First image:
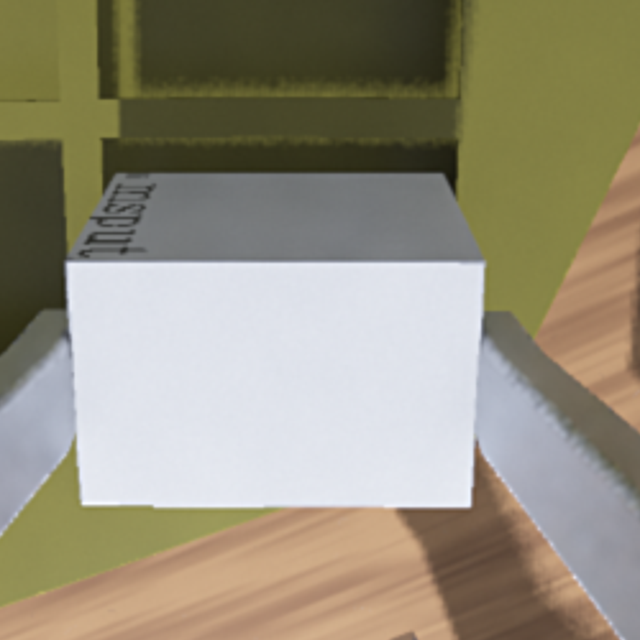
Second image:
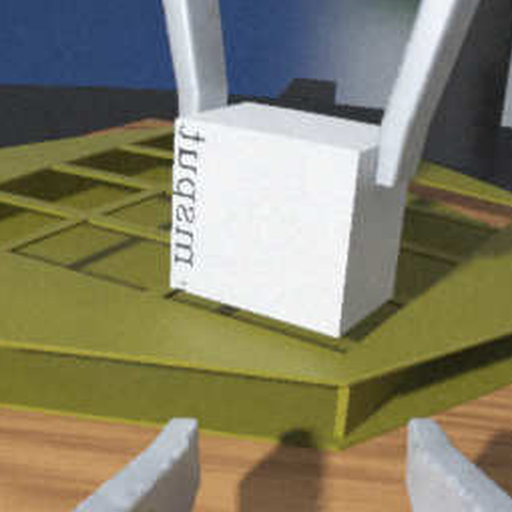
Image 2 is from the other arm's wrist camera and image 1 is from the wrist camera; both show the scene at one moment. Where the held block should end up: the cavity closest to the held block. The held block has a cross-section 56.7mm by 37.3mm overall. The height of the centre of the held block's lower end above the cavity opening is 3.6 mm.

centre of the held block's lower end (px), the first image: [279, 275]
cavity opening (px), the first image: [279, 255]
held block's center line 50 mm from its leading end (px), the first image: [275, 382]
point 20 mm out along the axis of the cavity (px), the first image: [278, 291]
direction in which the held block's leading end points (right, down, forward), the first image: [0.00, -0.35, 0.94]
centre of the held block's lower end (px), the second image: [282, 291]
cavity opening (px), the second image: [285, 300]
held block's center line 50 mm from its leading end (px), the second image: [296, 131]
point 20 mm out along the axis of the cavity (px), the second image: [290, 239]
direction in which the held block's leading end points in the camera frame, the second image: [-0.09, 0.84, 0.53]
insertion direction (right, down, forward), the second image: [-0.09, 0.84, 0.54]
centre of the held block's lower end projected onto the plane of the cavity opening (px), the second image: [281, 302]
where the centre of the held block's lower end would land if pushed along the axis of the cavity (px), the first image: [279, 268]
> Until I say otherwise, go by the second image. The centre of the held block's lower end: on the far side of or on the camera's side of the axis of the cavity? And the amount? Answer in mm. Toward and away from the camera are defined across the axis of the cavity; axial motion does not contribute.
camera's side, 2 mm
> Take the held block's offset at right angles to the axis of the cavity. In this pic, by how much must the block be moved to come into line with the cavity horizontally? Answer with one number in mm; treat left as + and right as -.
-1 mm
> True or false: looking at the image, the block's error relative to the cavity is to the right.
False
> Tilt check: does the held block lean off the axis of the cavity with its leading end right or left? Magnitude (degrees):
left, 0.1°
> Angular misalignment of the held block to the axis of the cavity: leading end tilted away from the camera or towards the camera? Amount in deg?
towards, 0.2°
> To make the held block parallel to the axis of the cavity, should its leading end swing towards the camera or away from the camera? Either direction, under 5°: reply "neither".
neither
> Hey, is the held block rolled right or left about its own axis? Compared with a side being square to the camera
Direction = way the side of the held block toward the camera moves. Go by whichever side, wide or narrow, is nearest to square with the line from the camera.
left
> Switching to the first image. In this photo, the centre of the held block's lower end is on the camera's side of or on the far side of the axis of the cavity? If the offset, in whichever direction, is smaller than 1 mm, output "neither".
far side
